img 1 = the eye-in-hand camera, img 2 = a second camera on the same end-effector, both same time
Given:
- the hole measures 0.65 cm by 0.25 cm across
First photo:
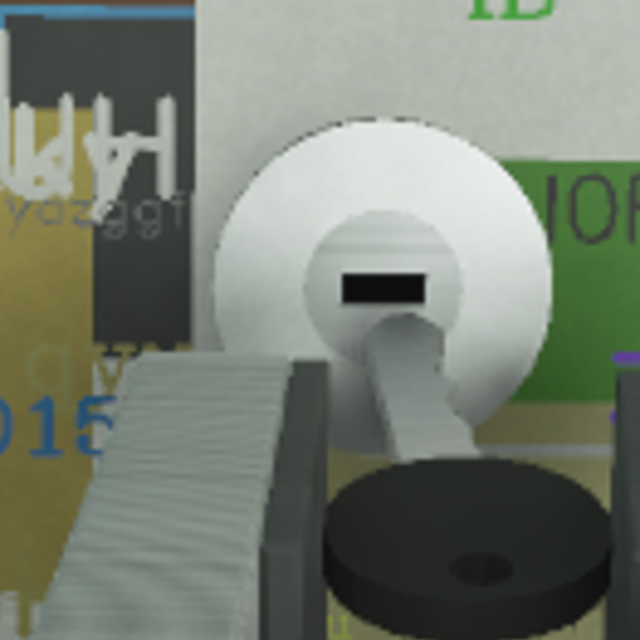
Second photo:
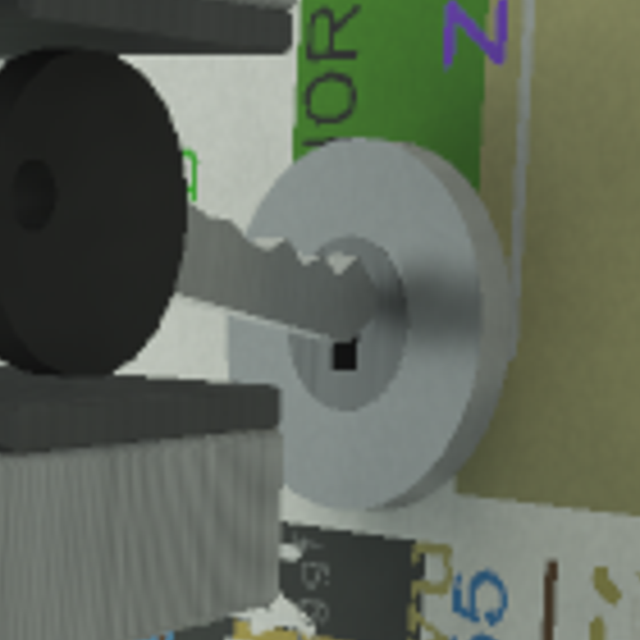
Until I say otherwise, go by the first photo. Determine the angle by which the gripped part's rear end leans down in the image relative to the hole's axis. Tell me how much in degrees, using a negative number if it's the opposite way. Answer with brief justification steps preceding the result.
Tip at [401, 326]
30 mm back along its center line: [460, 521]
If it were straight, that would be at [408, 403]
The difference has a component of 123.6 px down in the image
At about 15.11 px/mm, that's 123.6 / 15.11 = 8.2 mm
Its rear end leans asin(8.2 / 30) = 16° that way, so its tip points up in the image
Final answer: 16
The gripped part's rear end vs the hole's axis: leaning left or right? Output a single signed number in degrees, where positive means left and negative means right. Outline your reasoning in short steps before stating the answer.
Tip at [401, 326]
30 mm back along its center line: [460, 521]
If it were straight, that would be at [408, 403]
The difference has a component of 52.1 px right
At about 15.4 px/mm, that's 52.1 / 15.4 = 3.4 mm
Its rear end leans asin(3.4 / 30) = 7° that way, so its tip points left
Final answer: -7
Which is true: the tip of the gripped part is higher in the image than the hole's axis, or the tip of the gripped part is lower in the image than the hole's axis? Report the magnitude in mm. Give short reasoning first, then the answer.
Tip at [401, 326], hole at [383, 289]
Gap along the axis ≈ 1.2 mm
Pushed straight in, it lands at [401, 324]
Its miss has a component of 35.4 px down in the image
Scale that way ≈ 12.98 px/mm
Offset = 35.4 / 12.98 = 2.7 mm
Final answer: 2.7 mm lower
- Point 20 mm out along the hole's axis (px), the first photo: [385, 333]
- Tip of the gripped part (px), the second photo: [362, 303]
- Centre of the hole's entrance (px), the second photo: [346, 323]
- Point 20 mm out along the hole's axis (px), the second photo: [118, 309]
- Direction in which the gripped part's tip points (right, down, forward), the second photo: [0.53, 0.18, 0.83]
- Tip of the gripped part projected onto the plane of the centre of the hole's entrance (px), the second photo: [374, 304]
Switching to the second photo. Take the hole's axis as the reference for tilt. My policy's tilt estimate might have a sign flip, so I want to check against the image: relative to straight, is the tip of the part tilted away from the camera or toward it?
The tip is tilted away from the camera.
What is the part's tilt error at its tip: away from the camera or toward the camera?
The tip is off by 16° away from the camera.
